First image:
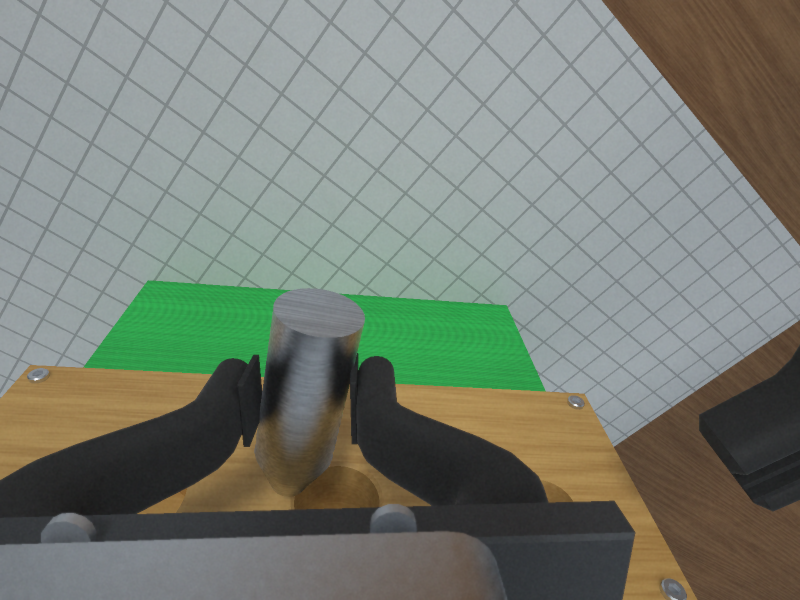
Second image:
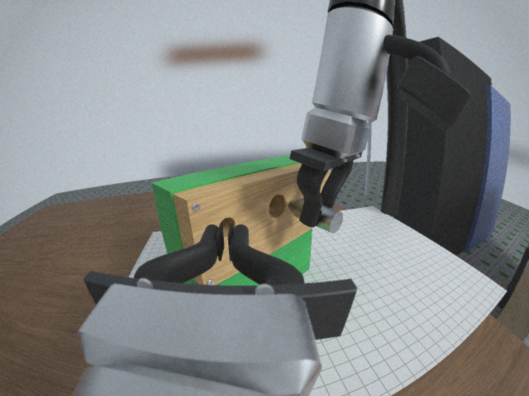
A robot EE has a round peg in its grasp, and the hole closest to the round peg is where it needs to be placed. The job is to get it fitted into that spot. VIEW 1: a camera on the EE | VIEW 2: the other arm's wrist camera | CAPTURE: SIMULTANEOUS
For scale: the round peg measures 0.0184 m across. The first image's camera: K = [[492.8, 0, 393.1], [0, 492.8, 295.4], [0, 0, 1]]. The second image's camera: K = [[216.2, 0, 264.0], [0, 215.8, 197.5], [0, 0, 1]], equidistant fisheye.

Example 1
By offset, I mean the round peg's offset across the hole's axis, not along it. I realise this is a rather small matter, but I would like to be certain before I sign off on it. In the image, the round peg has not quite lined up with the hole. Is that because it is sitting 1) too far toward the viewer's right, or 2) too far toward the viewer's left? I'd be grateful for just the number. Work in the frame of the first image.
2
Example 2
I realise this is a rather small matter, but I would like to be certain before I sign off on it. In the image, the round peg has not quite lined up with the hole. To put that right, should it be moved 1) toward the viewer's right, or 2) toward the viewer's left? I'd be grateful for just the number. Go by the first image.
1
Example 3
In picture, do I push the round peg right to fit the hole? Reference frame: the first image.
Yes
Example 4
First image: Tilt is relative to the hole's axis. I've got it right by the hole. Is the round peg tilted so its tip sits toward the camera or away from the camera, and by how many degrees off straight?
Tip toward the camera, 2.4°
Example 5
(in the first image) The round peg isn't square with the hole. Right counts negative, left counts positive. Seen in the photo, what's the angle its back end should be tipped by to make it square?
6.7°
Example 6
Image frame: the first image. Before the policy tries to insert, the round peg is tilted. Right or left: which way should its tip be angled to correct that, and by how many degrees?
Right, 6.7 degrees
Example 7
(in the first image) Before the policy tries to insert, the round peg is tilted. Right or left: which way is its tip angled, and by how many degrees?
Left, 6.7 degrees
